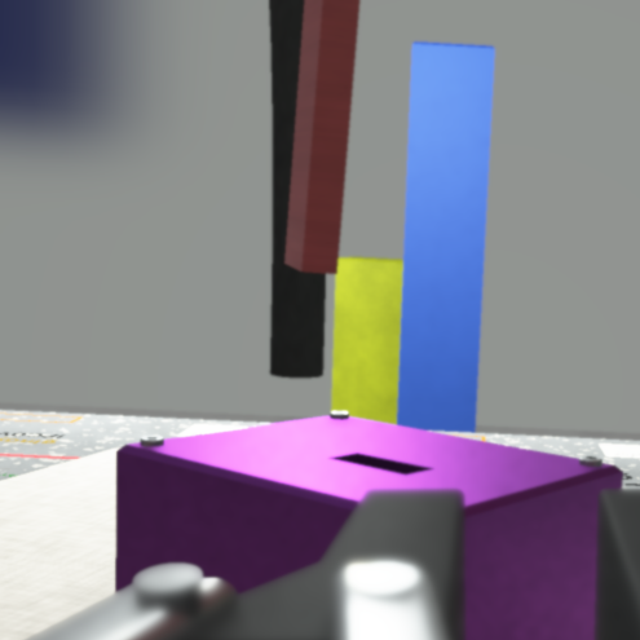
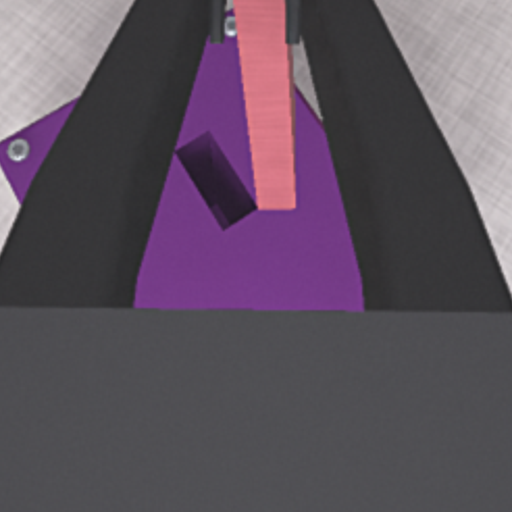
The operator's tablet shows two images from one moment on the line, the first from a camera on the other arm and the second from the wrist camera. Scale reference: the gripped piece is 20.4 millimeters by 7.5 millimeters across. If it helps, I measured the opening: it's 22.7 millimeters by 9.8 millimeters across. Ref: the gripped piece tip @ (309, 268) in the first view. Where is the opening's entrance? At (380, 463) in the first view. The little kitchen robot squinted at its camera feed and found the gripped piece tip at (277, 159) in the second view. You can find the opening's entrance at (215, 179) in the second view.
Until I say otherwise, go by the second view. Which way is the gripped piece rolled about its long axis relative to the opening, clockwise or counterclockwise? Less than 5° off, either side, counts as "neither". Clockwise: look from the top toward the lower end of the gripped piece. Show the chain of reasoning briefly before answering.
Across its lower end, its midline runs from (259, 159) to (295, 159)
Matched to the opening, that would run from (261, 169) to (292, 149)
So it's rolled about 34° clockwise
=> Clockwise

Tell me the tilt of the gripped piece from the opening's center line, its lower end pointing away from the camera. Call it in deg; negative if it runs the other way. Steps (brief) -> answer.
Lower end at (277, 159)
50 mm back along its center line: (267, 35)
If it were straight, that would be at (278, 49)
The difference has a component of 15.7 px farther from the camera
At about 5.4 px/mm, that's 15.7 / 5.4 = 2.9 mm
Its top leans asin(2.9 / 50) = 3° that way, so its lower end points closer to the camera
=> -3

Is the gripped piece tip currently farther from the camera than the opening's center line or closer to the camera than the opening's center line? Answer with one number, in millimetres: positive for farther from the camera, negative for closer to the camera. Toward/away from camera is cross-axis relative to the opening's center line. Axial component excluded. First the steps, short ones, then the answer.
The second view: lower end at (277, 159), opening at (215, 179)
The first view: lower end at (309, 268), opening at (380, 463)
Let g be the gap along the axis, d the offset away from the second view's camera, and s the offset to the right in the second view
s ≈ 13.7 mm
In the second view it looks 2.2 mm out along the axis: 0.34 g + 0.94 d - 0.07 s = 2.2
In the first view it looks 41.6 mm out along the axis: 0.98 g - 0.19 d - 0.07 s = 41.6
Solving: g = 41.2 mm, d = -11.5 mm
=> -11.5
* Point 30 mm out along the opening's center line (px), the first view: (385, 325)
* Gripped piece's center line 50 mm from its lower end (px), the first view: (329, 29)
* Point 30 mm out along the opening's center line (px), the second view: (210, 130)
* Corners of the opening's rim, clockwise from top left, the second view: (173, 151), (208, 130), (258, 208), (223, 231)
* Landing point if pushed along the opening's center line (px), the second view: (276, 225)
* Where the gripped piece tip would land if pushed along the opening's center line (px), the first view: (304, 455)
